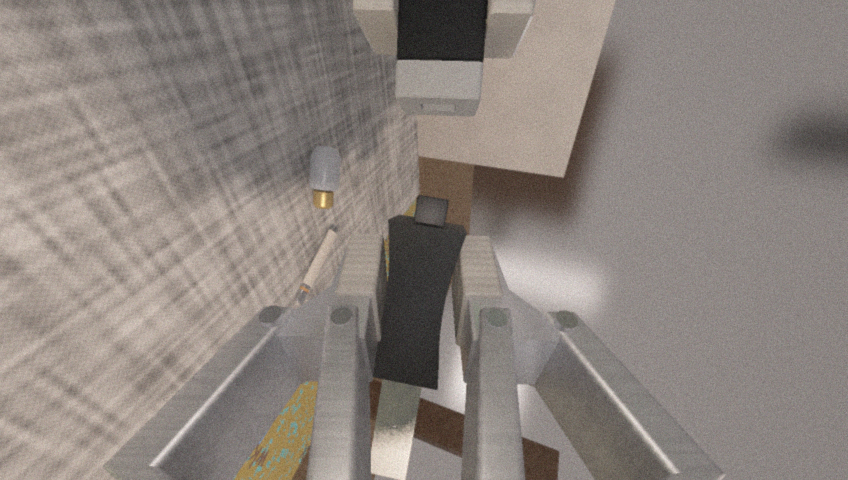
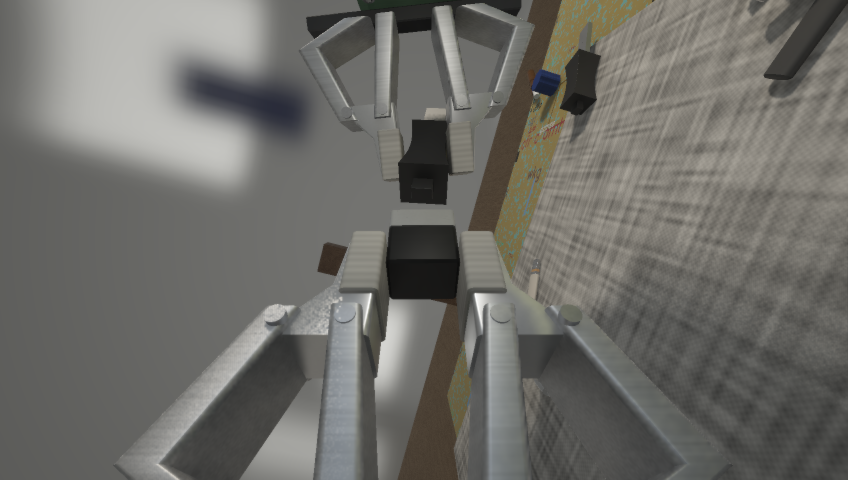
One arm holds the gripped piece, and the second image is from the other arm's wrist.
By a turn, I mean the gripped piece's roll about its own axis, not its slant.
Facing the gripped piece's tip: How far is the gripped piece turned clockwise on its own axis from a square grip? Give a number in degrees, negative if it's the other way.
5
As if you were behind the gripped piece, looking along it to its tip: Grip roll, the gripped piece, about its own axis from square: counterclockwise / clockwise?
Counterclockwise
